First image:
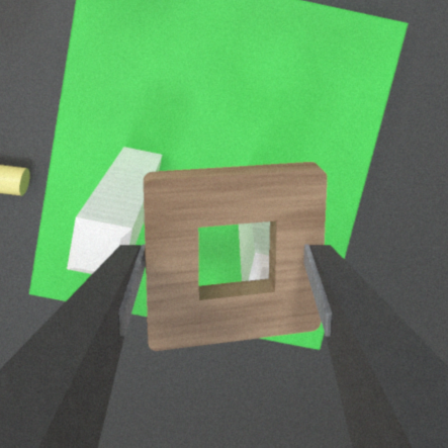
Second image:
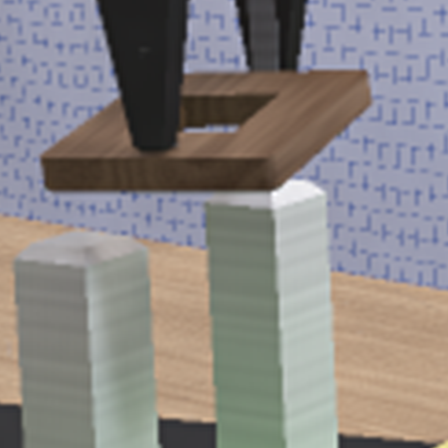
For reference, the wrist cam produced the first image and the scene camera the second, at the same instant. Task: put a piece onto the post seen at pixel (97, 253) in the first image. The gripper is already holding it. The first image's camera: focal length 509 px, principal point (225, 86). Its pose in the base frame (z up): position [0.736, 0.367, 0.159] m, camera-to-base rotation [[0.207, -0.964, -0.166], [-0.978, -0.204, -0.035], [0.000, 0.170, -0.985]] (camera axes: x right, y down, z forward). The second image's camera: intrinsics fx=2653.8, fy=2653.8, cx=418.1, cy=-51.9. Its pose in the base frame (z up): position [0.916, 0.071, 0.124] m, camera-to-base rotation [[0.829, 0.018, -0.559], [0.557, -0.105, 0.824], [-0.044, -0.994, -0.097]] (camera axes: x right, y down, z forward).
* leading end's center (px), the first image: (232, 248)
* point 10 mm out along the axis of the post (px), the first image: (85, 276)
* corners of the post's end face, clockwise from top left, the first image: (80, 230), (120, 238), (113, 275), (74, 267)
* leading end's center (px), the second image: (212, 146)
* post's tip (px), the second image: (264, 184)
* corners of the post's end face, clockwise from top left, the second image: (222, 187), (259, 177), (307, 181), (270, 191)
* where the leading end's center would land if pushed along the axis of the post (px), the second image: (217, 227)
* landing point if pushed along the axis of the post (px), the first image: (232, 223)
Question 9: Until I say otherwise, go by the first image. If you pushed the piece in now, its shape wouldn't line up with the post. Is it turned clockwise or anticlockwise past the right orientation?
It's turned anticlockwise past it.
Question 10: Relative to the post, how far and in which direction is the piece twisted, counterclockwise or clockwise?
It's twisted 12° counterclockwise.
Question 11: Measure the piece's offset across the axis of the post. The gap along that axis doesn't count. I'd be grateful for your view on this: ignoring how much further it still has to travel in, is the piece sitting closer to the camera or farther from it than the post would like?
closer
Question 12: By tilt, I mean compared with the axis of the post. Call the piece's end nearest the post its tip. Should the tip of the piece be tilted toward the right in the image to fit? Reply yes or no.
yes
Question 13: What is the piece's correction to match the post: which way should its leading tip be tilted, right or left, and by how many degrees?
Right, 11 degrees
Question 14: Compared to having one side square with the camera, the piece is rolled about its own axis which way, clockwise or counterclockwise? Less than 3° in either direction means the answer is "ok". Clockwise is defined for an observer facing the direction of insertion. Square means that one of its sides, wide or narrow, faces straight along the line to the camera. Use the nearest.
clockwise
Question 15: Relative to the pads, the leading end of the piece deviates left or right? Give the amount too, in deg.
10° left
